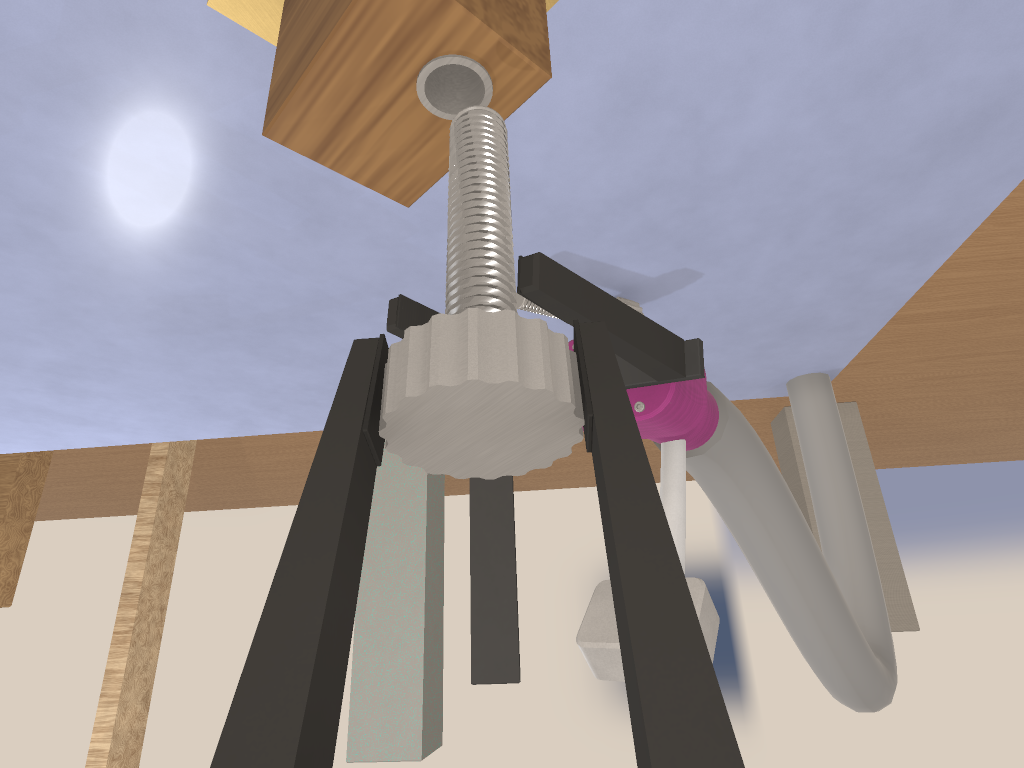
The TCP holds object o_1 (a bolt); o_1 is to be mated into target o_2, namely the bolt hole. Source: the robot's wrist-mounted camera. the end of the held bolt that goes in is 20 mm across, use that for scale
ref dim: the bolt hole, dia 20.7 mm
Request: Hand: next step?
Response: Swing the bolt's tail end 11 deg away from the camera, pivoting on its tip. Move the bolt 8 mm left and 6 mm towards the camera. Then guide it straight in.
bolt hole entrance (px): (454, 90)
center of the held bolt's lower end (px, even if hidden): (478, 130)
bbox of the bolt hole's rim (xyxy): [424, 64, 484, 114]
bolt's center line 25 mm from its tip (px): (479, 176)
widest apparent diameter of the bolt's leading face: 52 px
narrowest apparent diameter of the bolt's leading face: 47 px
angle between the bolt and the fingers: 10 deg
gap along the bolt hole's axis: 12 mm
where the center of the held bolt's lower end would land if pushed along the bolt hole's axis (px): (478, 105)
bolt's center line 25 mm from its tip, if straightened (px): (479, 187)
